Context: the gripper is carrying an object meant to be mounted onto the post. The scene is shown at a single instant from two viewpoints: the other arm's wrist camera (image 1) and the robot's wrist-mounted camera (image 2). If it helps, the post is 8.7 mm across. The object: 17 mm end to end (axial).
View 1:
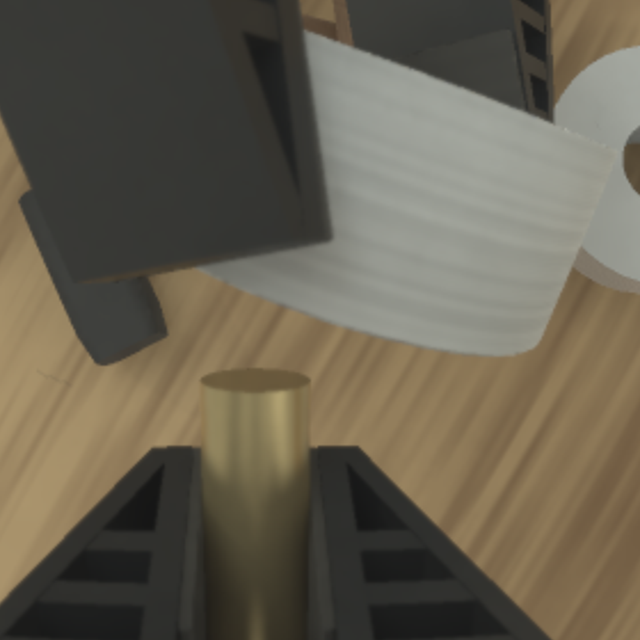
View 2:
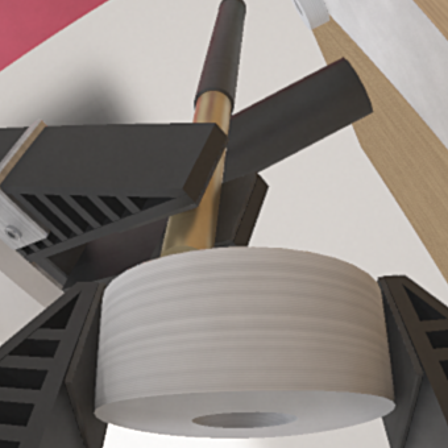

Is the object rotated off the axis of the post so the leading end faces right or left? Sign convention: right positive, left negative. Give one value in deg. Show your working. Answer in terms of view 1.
Leading end at (315, 247)
10 mm back along its center line: (355, 138)
If it were straight, that would be at (316, 130)
The difference has a component of 38.4 px right
At about 11.82 px/mm, that's 38.4 / 11.82 = 3.2 mm
Its tail end leans asin(3.2 / 10) = 19° that way, so its leading end points left
Final answer: -19

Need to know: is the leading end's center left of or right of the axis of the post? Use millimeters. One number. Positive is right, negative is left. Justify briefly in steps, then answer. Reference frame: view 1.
Leading end at (315, 247), post at (255, 379)
Gap along the axis ≈ 9.7 mm
Pushed straight on, it lands at (314, 358)
Its miss has a component of 58.6 px right
Scale that way ≈ 12.1 px/mm
Offset = 58.6 / 12.1 = 4.8 mm
Final answer: 4.8

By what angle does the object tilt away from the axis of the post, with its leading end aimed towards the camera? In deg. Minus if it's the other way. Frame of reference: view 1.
-9

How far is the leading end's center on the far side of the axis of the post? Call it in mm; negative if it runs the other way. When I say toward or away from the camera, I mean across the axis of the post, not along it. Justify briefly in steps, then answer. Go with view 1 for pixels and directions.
View 1: leading end at (315, 247), post at (255, 379)
View 2: leading end at (242, 308), post at (185, 265)
Let g be the gap along the axis, d the offset away from view 1's camera, and s the offset to the right in view 1
s ≈ 4.8 mm
In view 1 it looks 11.3 mm out along the axis: 0.98 g + 0.22 d - 0.01 s = 11.3
In view 2 it looks 9.4 mm across the axis (right is positive): 0.71 d + 0.7 s = 9.4
Solving: g = 9.7 mm, d = 8.5 mm
Final answer: 8.5
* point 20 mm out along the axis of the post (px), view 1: (256, 121)
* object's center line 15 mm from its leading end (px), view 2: (244, 406)
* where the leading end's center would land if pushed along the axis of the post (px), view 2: (244, 263)
